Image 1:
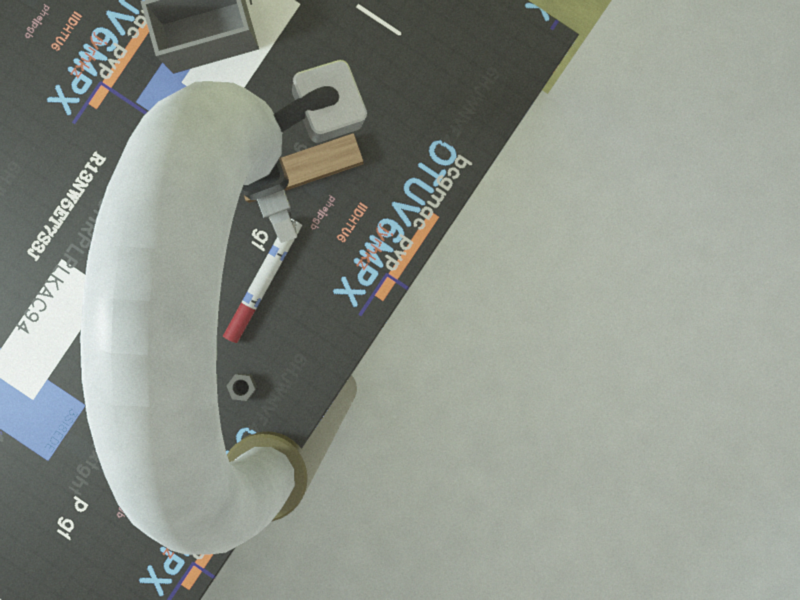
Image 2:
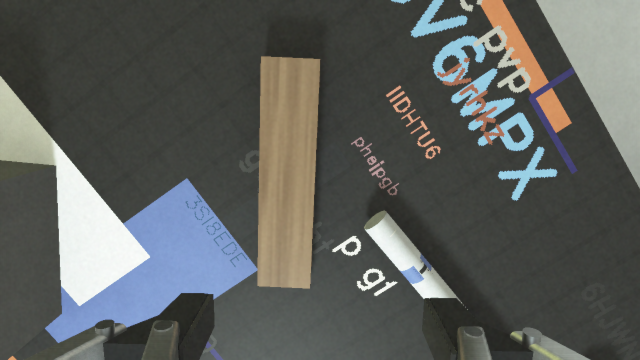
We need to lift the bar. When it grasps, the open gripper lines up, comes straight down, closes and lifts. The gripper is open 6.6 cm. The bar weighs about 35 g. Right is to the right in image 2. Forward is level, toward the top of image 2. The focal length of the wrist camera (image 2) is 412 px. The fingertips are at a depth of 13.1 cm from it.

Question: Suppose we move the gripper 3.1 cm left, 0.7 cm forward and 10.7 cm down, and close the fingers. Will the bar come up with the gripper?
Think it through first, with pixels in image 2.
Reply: Open fingertips: (207, 200) and (324, 202)
Their height above the table: 0.8 cm
Way in: clear.
The fingers overlap it by 0.7 cm from their tips.
Width at the pads: 3.1 cm
Once gripped, the pads press on it about 5° from head-on.
Weight: about 35 g
Center of mass: (288, 176), 1.5 cm horizontally from the middle of where it's gripped
The pads can hold that.
Answer: Yes.
